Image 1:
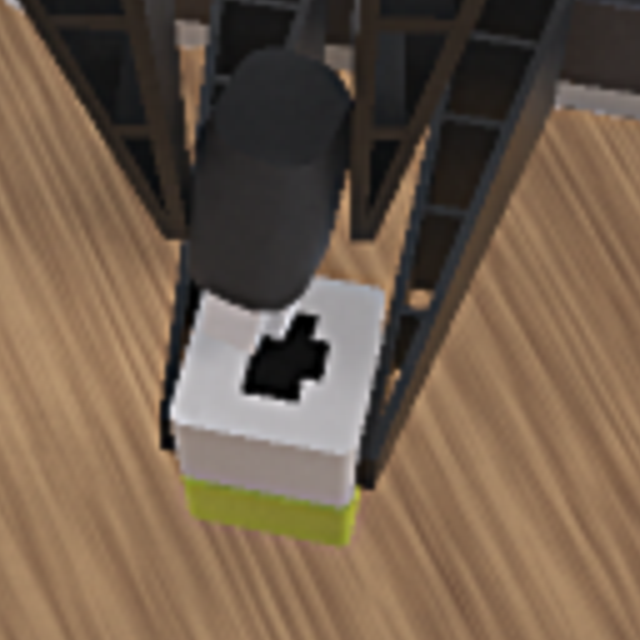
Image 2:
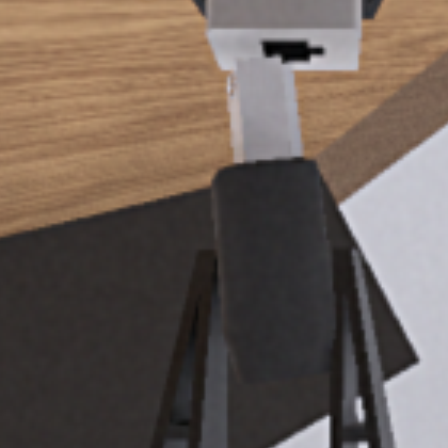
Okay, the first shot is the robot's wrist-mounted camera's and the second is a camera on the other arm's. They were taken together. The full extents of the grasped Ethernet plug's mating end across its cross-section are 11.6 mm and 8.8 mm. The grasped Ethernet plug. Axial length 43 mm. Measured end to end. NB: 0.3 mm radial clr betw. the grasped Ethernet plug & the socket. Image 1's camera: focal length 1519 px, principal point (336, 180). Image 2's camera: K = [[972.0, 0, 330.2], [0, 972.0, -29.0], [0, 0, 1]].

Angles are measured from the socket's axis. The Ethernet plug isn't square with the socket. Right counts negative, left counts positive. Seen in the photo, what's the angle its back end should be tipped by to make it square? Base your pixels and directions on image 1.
7°
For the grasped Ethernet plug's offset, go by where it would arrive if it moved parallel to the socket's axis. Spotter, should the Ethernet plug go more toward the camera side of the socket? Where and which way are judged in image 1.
Yes
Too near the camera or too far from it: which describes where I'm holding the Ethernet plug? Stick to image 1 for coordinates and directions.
Too far from it.
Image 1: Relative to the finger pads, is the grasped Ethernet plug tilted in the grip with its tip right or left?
Left
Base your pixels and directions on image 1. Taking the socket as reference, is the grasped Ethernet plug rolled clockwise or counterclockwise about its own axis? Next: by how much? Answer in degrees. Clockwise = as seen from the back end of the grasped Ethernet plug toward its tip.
12° clockwise
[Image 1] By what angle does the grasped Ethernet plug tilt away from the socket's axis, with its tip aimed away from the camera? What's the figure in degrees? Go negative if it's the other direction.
2
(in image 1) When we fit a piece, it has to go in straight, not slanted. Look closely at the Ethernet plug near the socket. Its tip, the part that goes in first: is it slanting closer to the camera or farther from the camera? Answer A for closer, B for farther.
B
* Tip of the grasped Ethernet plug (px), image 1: (247, 306)
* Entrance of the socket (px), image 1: (280, 353)
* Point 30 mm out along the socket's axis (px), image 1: (273, 221)
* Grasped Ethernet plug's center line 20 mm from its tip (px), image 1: (262, 223)
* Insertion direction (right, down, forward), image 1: [-0.01, 0.56, 0.83]
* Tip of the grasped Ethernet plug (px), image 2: (252, 68)
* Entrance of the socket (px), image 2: (286, 51)
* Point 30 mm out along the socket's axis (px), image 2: (282, 254)
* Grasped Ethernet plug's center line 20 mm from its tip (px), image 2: (266, 204)
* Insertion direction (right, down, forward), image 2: [0.00, -0.94, 0.35]
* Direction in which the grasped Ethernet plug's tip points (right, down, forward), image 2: [-0.13, -0.93, 0.34]
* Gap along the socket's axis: 4 mm
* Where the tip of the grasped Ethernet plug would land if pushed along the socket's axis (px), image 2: (253, 44)
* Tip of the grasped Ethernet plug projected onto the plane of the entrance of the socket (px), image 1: (248, 320)
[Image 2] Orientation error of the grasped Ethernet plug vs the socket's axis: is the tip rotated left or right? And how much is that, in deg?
7° left
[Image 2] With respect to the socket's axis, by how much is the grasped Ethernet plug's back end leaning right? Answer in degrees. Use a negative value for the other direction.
7
